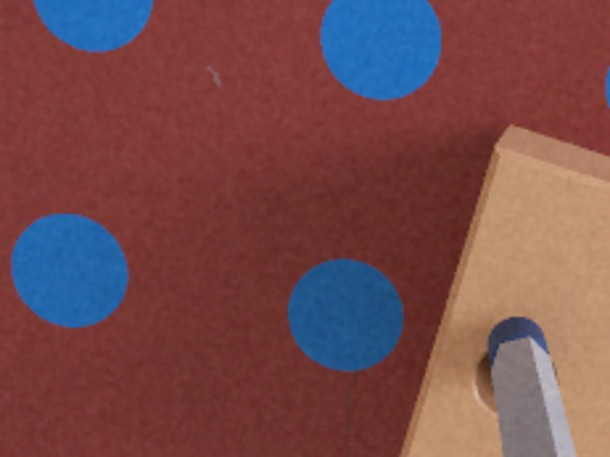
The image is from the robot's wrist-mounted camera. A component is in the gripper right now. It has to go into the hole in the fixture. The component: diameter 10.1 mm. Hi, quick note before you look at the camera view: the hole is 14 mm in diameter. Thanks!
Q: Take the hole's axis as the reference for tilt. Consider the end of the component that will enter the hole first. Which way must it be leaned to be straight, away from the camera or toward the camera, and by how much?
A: Away from the camera, 3.5°

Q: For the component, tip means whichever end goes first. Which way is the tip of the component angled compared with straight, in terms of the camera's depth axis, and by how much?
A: Toward the camera, 3.5°

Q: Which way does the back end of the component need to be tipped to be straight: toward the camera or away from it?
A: The back end needs to be tipped toward the camera.

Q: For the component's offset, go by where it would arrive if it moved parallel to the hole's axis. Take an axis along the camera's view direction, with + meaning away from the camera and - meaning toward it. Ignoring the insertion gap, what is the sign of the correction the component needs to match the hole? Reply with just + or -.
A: +

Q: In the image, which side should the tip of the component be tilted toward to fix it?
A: Right

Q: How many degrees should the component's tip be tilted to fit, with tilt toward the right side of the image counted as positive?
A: 9.1°

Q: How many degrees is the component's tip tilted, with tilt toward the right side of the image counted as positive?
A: -9.1°
